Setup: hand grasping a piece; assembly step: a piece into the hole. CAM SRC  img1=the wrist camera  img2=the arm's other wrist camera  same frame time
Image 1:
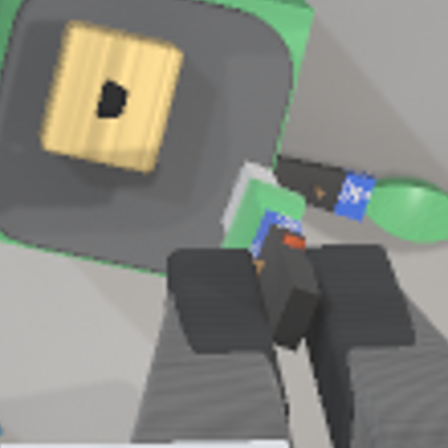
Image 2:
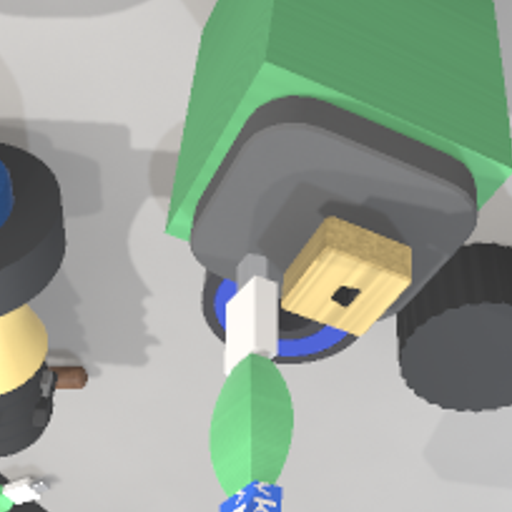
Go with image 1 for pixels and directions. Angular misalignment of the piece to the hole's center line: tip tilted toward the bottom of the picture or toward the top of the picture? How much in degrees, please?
Down, 2.2°

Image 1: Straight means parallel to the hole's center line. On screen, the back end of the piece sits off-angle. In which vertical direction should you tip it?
Down

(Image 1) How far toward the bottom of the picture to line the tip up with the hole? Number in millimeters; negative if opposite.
-9.7

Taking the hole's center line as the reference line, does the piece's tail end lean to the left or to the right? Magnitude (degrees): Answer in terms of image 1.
Left, 6.2°

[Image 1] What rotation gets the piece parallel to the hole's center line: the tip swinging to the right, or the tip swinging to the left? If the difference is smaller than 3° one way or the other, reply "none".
Left

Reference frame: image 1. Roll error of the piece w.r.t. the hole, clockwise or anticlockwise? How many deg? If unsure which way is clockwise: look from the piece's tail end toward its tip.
Hard to tell from this view: probably between 16.0° clockwise and 11.0° anticlockwise. A closer look or another angle would help.

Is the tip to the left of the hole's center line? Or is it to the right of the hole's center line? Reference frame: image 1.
Right

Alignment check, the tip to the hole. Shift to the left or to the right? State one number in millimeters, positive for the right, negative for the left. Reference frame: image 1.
-14.9
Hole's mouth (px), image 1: (112, 100)
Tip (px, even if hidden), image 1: (243, 186)
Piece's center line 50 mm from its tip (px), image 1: (284, 292)
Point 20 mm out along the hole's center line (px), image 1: (132, 133)
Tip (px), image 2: (250, 261)
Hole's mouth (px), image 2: (344, 295)
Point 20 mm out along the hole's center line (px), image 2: (337, 412)
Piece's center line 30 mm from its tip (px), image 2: (250, 466)
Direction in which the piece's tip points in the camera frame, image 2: [0.00, -0.81, 0.58]
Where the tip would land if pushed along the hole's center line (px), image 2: (255, 231)
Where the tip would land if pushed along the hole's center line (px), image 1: (235, 176)
